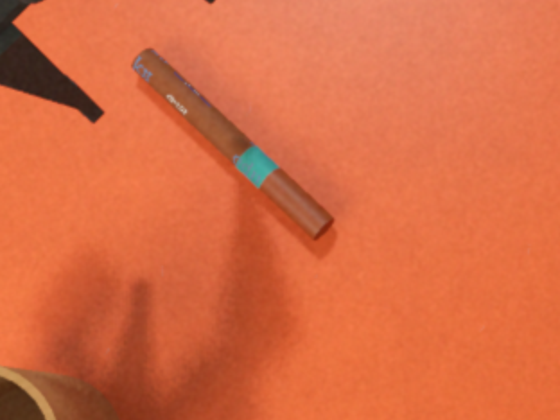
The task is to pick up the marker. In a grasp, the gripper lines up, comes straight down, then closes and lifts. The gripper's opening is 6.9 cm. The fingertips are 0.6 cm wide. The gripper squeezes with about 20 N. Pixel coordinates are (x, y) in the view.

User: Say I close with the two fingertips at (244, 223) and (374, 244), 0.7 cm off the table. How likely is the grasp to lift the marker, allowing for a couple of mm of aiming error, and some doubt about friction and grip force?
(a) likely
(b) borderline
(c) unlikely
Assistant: c
